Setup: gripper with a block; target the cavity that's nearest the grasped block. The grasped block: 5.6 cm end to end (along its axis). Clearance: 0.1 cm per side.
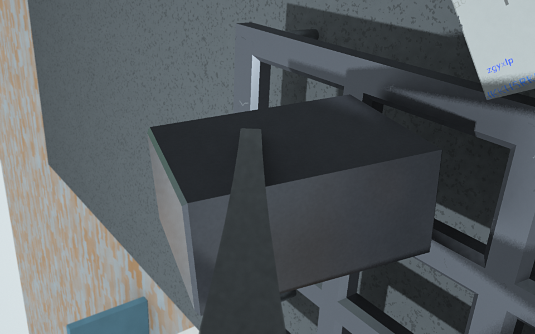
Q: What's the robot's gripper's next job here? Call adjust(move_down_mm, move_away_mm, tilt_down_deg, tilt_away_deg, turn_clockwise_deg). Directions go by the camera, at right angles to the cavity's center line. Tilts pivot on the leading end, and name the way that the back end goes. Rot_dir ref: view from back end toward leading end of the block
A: adjust(4.3, 0.1, 5, -17, 0)

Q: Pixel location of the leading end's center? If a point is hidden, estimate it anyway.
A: (389, 166)

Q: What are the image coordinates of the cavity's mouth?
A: (419, 174)

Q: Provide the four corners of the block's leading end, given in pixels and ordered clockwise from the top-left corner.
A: (354, 98), (442, 151), (430, 245), (351, 177)

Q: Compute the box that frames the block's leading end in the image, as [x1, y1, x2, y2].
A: [351, 98, 442, 245]

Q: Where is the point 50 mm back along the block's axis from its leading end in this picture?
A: (194, 208)

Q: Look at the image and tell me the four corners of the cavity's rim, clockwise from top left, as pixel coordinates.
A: (367, 101), (505, 150), (479, 257), (355, 191)

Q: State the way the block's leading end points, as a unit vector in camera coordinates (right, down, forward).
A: [0.93, -0.19, 0.30]

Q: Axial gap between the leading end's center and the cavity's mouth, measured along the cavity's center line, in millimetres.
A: 9.7 mm

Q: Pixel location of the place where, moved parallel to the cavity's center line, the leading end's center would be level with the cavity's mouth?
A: (414, 158)

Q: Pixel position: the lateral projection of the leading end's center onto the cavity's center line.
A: (395, 182)

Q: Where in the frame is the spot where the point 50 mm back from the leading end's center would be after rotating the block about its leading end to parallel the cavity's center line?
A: (220, 218)

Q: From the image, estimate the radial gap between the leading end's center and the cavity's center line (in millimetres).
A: 4.3 mm
